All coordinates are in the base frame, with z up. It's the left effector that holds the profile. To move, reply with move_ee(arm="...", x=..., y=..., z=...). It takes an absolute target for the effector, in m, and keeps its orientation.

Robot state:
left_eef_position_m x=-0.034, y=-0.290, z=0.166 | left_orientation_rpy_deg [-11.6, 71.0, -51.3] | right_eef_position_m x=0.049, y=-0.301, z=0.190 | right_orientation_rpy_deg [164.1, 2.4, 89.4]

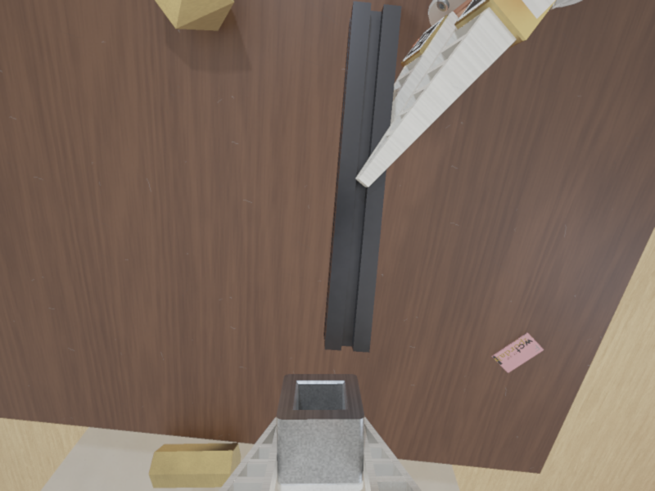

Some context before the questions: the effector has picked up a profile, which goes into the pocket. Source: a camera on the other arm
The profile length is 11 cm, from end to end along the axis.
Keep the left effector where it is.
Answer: move_ee(arm="left", x=-0.034, y=-0.290, z=0.166)
